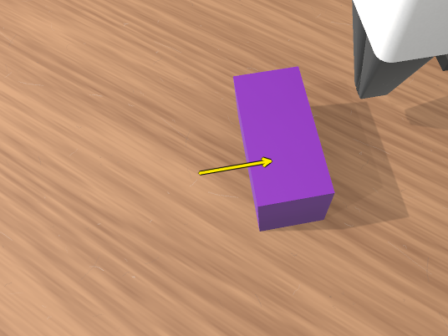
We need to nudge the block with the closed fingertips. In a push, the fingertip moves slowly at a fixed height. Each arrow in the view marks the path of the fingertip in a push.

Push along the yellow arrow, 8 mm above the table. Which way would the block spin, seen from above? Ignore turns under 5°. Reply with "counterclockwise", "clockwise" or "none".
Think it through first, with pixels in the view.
The push goes from (200, 173) to (270, 161).
In the view, it goes mostly right.
The center of mass is at (278, 148). Projected to the push's height, it's at (278, 158).
The push's line passes through the center of mass.
Pushing right, through the center of mass, slides it with almost no turn.
Answer: none
